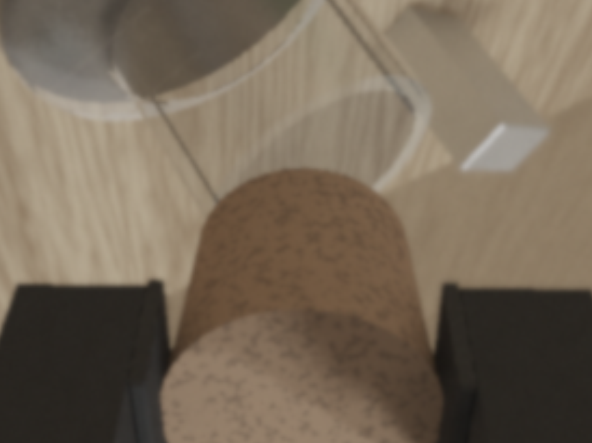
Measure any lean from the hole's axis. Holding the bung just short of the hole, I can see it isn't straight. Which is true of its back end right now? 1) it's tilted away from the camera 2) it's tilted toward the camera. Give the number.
2

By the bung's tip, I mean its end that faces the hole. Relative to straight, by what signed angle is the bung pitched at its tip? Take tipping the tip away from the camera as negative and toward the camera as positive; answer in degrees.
-35°

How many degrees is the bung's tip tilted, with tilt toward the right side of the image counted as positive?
18°

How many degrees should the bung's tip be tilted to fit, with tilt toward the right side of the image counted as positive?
-18°

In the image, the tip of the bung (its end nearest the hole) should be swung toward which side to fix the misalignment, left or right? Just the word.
left

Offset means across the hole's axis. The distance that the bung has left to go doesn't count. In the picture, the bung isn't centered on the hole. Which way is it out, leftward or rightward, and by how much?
Leftward, 8 mm

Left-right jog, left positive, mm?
-8 mm

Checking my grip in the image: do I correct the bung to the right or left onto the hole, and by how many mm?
Right, 8 mm
